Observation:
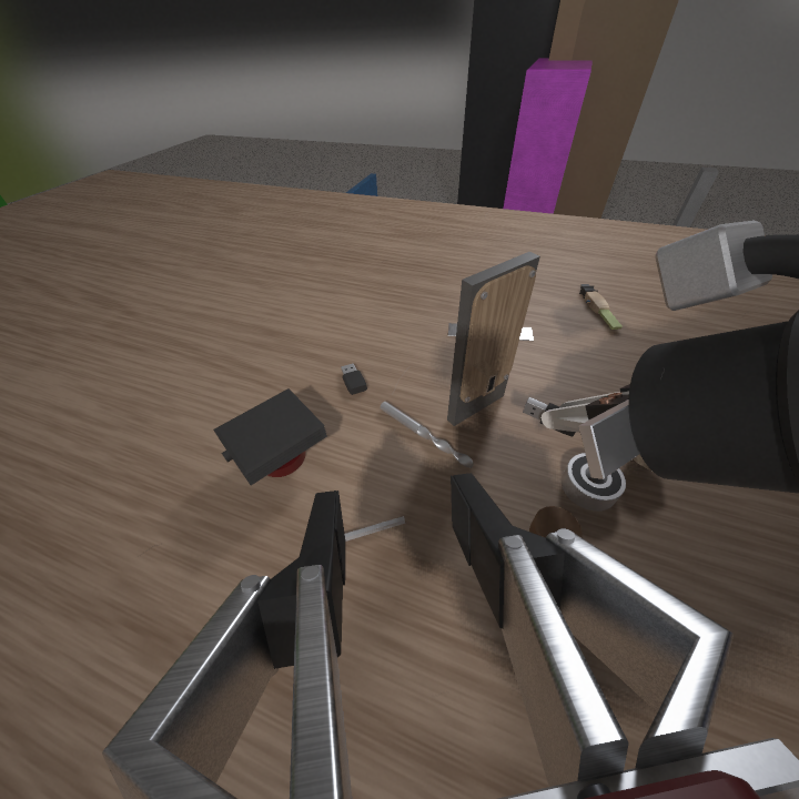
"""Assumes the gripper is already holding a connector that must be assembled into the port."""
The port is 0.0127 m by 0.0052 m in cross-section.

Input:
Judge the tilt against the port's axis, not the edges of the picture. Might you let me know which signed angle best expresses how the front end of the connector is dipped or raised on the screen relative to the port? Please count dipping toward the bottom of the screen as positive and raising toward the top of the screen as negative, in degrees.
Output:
+14°
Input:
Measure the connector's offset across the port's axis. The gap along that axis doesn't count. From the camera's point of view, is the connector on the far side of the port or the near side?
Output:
The far side
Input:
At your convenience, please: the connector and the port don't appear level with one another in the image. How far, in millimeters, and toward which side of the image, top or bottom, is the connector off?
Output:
Toward the top, 3.1 mm
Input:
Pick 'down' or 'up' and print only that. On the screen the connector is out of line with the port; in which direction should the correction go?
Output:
down
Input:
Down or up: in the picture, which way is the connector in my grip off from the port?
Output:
up
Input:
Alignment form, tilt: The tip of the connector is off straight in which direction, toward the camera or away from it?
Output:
The tip is off straight by 16° toward the camera.
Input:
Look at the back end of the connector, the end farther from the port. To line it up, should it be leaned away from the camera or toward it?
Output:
Toward it
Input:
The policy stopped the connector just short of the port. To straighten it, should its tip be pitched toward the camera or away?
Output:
Its tip should be pitched away from the camera.
